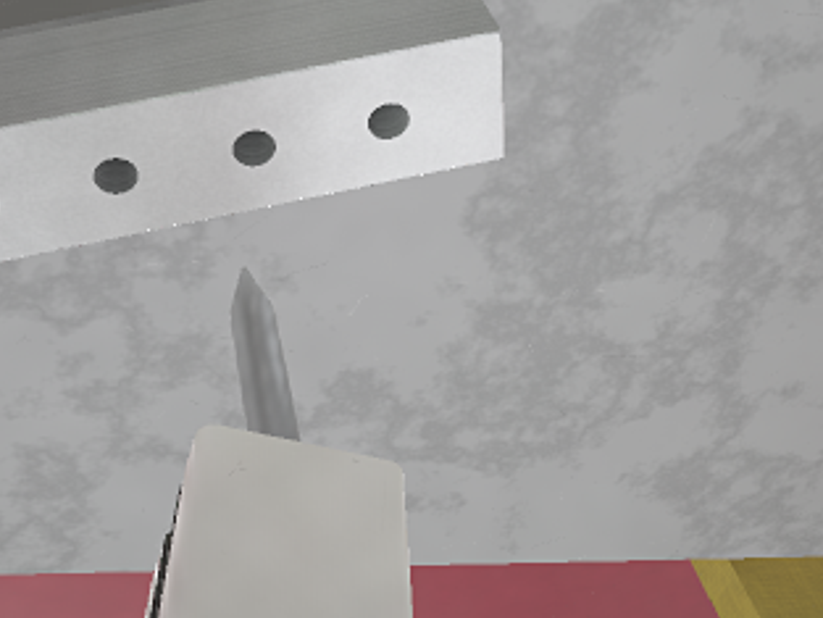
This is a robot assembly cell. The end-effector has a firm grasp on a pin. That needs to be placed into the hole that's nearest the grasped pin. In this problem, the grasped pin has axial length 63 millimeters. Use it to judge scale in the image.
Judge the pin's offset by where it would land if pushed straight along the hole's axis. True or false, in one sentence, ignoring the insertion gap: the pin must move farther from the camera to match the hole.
False, it must not move farther from the camera.
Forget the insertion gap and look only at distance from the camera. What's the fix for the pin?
Move it toward the camera.
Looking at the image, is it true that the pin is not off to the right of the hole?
Yes
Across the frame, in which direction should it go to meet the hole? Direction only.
right
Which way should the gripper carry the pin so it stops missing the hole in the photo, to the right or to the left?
It should carry it to the right.
